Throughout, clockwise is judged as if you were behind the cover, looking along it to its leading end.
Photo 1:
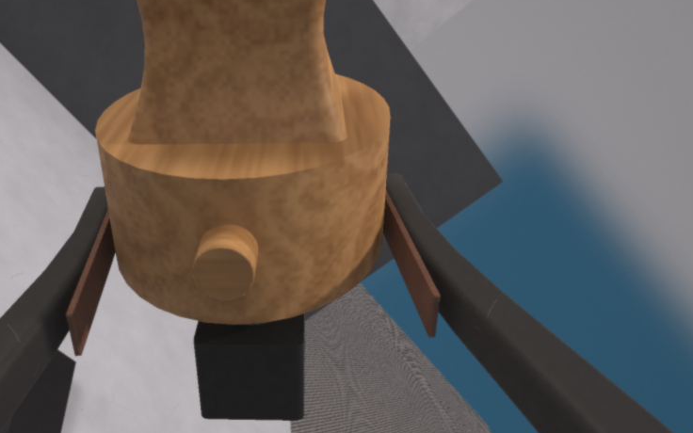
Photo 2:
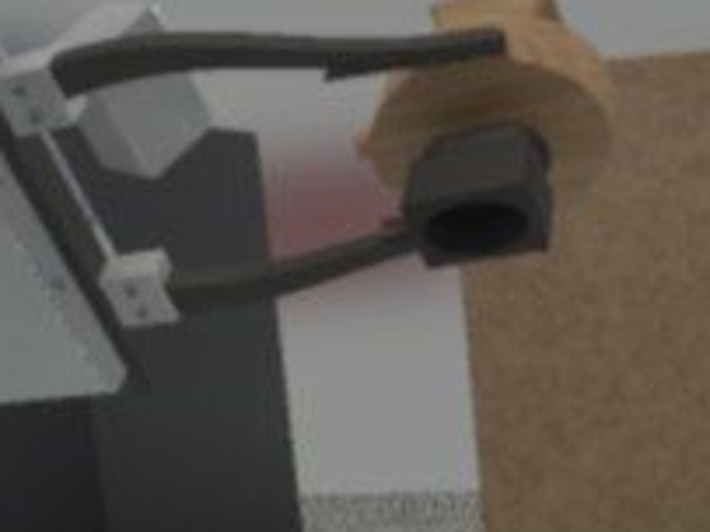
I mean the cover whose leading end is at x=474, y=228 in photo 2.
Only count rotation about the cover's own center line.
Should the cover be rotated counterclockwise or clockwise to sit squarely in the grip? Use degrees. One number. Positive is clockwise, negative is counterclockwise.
-5.9
